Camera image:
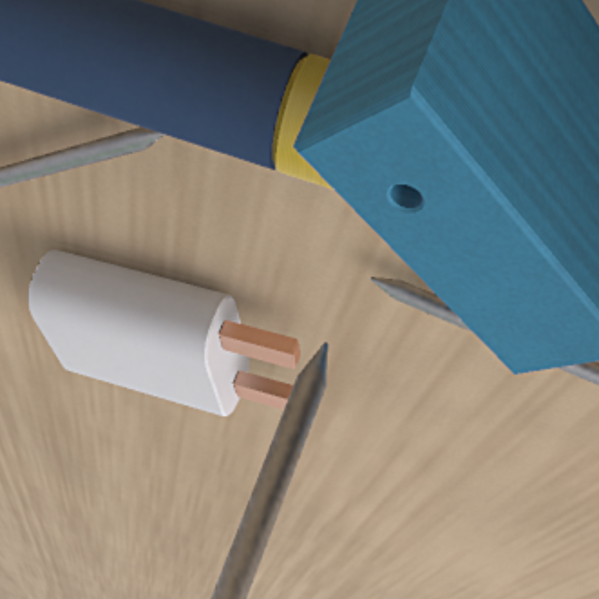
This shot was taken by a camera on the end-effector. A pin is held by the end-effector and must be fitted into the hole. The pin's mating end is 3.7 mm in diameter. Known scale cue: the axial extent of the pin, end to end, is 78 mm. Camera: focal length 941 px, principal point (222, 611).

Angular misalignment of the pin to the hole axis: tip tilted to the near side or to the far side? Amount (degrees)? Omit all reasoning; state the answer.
Far side, 3 deg

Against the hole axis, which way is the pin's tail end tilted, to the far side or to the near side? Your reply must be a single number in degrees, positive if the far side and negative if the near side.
-3
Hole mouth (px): (405, 198)
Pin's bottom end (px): (326, 343)
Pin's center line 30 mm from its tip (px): (240, 567)
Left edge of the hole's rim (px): (389, 192)
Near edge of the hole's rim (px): (409, 188)
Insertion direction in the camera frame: [0.37, -0.91, 0.20]
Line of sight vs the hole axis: 53 deg
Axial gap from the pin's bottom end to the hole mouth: 22 mm
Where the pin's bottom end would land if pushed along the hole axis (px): (387, 194)
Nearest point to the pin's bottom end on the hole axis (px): (344, 349)
